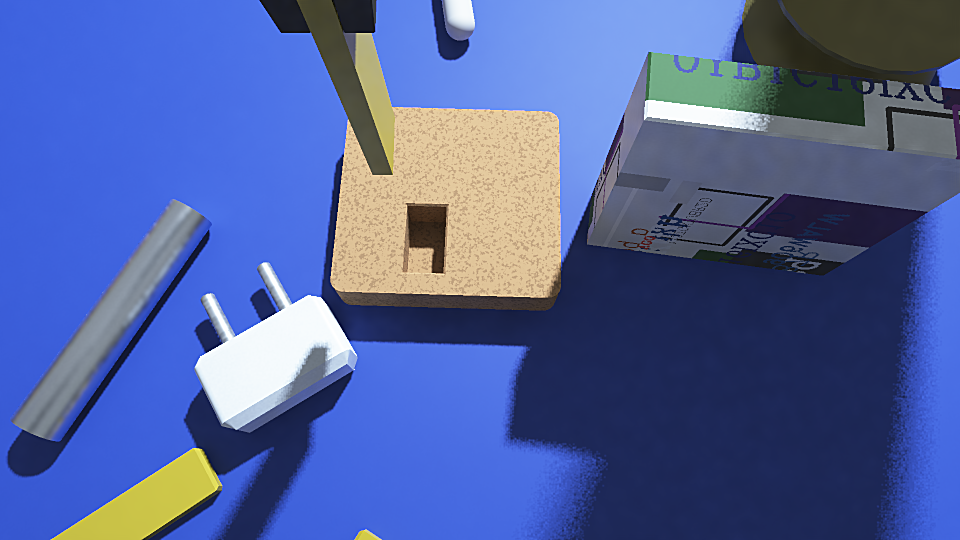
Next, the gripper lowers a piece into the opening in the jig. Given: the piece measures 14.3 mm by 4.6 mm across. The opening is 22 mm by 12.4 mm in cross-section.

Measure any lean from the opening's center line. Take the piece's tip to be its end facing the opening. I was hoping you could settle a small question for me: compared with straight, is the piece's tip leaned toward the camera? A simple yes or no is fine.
No

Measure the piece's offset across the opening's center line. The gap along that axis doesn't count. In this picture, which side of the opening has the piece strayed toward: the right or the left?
It has strayed toward the left.

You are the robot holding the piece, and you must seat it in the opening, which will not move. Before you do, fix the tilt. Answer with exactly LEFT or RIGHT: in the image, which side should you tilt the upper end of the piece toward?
RIGHT

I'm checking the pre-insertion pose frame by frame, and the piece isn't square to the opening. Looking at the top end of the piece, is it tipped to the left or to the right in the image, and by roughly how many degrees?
To the left, about 1.7°

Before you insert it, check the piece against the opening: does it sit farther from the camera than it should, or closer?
Farther

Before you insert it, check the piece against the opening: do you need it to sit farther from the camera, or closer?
Closer
